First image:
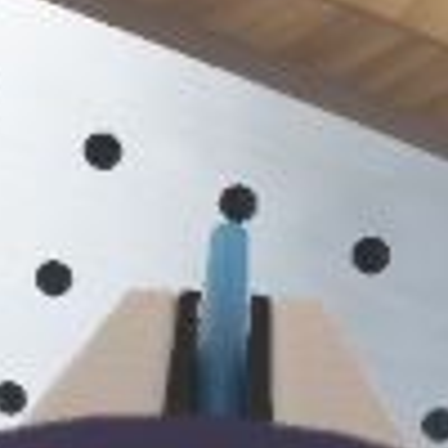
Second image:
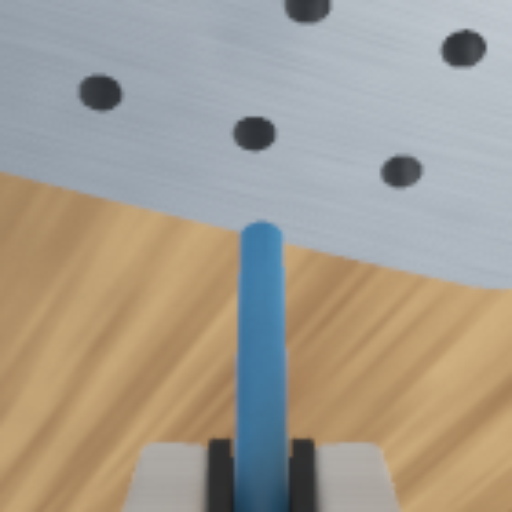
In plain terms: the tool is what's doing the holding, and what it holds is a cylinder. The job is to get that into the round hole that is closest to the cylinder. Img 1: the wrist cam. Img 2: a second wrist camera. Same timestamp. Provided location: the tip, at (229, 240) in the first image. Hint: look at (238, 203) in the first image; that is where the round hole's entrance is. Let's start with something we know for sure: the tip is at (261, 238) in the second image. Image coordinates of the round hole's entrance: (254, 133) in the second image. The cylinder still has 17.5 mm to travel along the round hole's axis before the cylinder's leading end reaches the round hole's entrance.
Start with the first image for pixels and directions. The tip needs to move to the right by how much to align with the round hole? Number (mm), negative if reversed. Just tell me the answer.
1

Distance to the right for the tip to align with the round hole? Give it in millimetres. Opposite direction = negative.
1
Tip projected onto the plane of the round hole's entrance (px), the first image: (231, 200)
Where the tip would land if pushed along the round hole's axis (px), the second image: (261, 136)
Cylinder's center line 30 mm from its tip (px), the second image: (261, 463)
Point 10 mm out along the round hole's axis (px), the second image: (253, 189)
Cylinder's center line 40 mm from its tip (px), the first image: (219, 386)
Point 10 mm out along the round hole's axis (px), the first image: (237, 226)

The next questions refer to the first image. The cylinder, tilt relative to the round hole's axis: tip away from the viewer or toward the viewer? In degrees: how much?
Toward, 2°

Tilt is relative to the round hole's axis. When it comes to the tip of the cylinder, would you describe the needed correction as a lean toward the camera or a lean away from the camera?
Away
